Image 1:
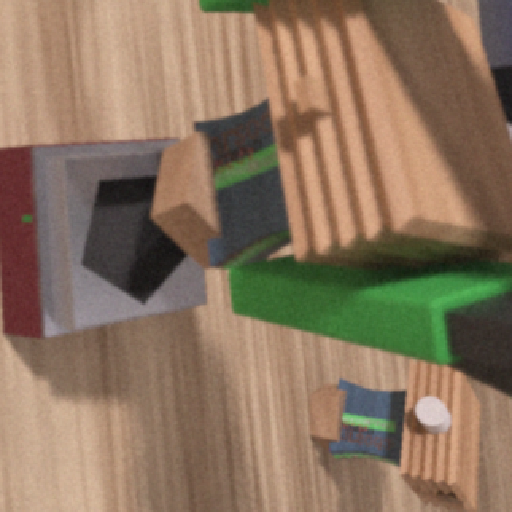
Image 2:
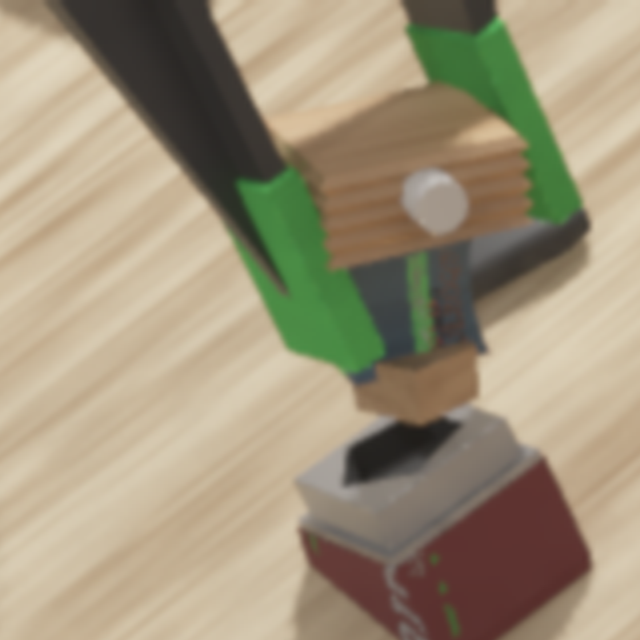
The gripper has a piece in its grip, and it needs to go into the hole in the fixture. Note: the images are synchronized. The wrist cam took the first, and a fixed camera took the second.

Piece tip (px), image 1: (194, 206)
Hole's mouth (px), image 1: (138, 234)
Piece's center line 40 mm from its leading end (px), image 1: (398, 121)
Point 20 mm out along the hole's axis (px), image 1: (206, 241)
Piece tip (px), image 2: (416, 397)
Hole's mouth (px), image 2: (397, 447)
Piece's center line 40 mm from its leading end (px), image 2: (393, 168)
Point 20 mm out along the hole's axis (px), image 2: (348, 347)
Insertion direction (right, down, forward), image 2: [0.35, 0.72, 0.60]
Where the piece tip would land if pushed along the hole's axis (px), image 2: (437, 440)
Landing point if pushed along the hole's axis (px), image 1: (167, 205)

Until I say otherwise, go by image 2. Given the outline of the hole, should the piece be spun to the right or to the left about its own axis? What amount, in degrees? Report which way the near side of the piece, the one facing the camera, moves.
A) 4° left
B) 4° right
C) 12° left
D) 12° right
D

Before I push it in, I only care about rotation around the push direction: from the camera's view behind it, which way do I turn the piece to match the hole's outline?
Counterclockwise

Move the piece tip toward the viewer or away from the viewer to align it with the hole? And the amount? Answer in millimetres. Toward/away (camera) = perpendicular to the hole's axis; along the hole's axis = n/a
Away, 4.2 mm

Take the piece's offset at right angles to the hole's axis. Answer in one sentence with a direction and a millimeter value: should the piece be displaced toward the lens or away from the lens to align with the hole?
It should be displaced 4.2 mm away from the lens.

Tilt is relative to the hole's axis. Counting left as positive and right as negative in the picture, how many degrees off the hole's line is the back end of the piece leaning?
-19°

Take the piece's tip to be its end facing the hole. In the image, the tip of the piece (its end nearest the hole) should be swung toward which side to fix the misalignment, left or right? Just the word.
right

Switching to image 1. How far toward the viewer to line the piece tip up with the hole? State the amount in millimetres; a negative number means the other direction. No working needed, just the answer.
5.6

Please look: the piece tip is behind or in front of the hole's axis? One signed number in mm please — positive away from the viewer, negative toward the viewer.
5.6
